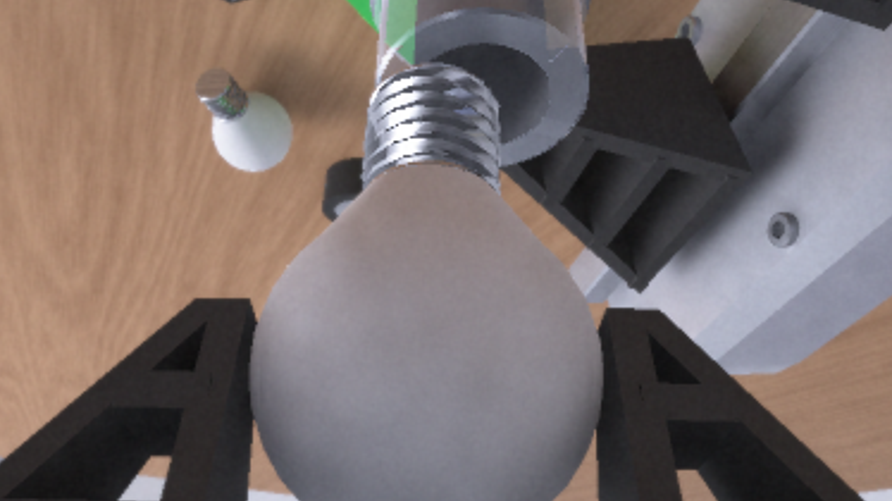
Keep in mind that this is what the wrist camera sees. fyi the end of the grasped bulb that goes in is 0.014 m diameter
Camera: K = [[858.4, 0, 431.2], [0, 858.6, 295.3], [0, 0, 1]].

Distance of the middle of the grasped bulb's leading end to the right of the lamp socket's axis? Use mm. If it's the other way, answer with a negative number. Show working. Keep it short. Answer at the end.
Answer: Leading end at (433, 110), lamp socket at (481, 98)
Gap along the axis ≈ 1.8 mm
Pushed straight in, it lands at (433, 98)
Its miss has a component of 48.0 px to the left
Scale that way ≈ 9.4 px/mm
Offset = 48.0 / 9.4 = 5.1 mm
So: -5.1
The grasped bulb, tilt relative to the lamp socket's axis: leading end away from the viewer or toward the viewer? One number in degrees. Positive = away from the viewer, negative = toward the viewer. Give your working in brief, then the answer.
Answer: If it were straight, the grasped bulb would be seen about 44° from end-on
It's seen about 44° from end-on
Its rear end leans 44 - 44 = 0°
So: 0
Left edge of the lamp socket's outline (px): (412, 98)
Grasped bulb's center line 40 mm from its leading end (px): (424, 469)
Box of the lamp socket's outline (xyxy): [412, 43, 551, 146]
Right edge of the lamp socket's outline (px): (550, 98)
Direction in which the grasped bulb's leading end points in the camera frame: [0.02, -0.83, 0.55]
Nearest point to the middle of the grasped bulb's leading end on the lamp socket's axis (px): (481, 110)
